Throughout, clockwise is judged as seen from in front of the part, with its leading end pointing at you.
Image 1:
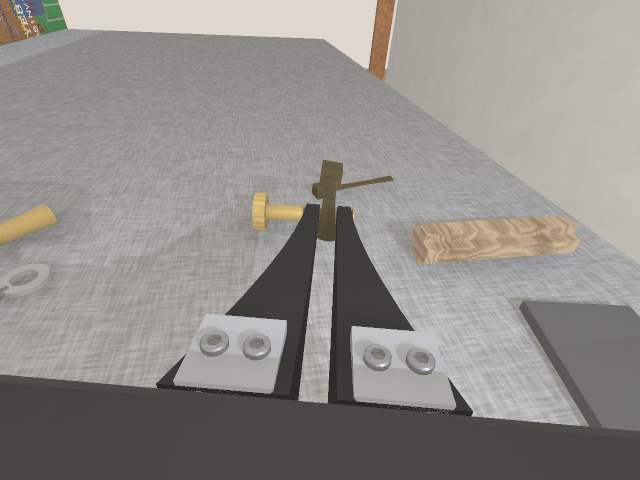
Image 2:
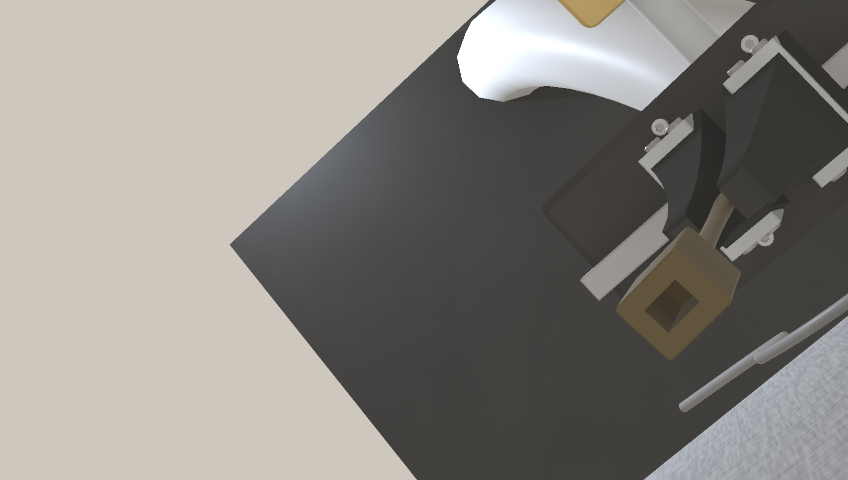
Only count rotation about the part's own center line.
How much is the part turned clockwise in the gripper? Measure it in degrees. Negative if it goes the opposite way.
-5

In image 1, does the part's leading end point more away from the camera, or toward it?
away
